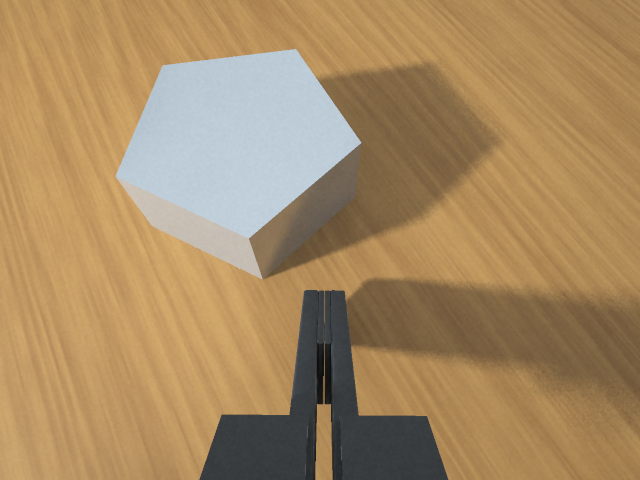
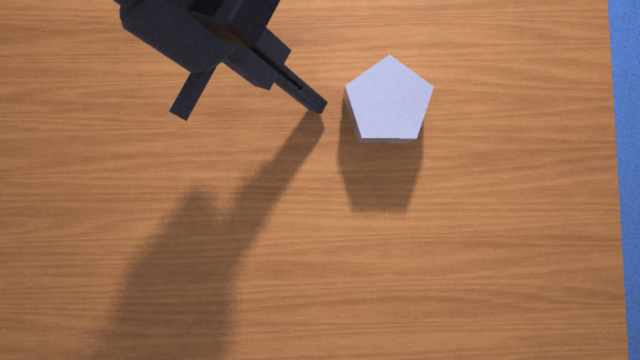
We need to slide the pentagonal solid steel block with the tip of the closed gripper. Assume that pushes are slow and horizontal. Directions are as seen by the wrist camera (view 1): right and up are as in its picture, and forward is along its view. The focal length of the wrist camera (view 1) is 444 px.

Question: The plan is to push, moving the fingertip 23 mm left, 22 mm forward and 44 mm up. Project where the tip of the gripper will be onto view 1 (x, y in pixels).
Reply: (258, 179)

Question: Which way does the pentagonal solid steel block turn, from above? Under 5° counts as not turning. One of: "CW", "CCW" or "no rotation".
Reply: no rotation
